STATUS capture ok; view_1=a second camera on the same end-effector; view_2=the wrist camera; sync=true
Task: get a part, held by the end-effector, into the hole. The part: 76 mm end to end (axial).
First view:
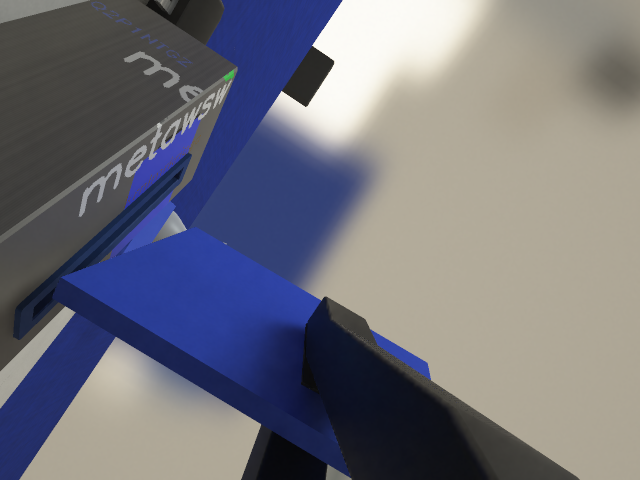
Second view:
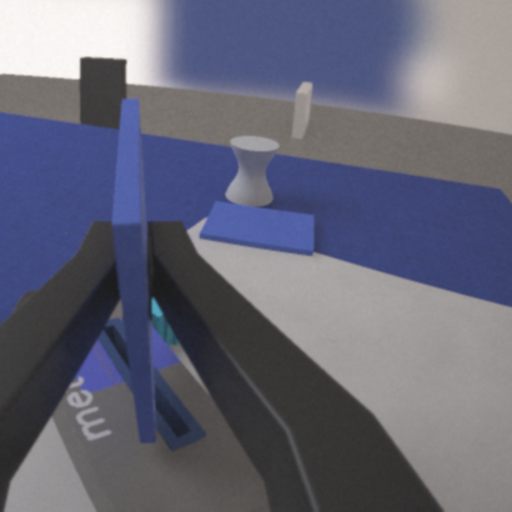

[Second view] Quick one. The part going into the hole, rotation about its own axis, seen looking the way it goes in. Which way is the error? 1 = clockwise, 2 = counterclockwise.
1
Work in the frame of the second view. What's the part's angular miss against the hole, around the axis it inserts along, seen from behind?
26 degrees clockwise
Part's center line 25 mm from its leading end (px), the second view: (142, 316)
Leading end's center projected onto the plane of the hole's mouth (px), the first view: (114, 237)
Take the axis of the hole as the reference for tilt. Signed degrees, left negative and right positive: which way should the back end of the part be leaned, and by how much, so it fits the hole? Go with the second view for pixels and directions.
+4°
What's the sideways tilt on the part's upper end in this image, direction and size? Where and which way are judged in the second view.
Left, 4°
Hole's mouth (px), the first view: (122, 229)
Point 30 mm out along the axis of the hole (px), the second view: (143, 306)
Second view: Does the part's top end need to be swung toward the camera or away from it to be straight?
The top end needs to be swung away from the camera.
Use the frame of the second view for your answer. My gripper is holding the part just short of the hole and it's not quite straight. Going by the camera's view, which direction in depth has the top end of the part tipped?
Toward the camera
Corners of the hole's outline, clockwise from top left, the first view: (35, 306), (183, 168), (178, 179), (33, 319)
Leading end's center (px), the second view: (146, 367)
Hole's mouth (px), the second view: (141, 375)
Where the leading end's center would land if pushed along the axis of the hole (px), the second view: (145, 380)
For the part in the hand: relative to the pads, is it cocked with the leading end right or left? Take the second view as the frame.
Right
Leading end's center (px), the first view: (141, 252)
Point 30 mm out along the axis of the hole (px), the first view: (234, 295)
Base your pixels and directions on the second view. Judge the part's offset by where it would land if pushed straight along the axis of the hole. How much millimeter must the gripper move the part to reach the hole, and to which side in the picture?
1.5 mm to the left
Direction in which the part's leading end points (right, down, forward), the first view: [-0.86, -0.50, 0.04]
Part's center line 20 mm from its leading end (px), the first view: (216, 297)
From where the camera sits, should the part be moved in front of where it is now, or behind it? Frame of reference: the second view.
behind
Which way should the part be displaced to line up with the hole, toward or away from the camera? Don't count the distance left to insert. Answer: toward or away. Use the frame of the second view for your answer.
away
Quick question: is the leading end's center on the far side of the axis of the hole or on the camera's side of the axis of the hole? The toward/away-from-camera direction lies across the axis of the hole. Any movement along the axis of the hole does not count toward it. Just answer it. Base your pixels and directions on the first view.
Camera's side
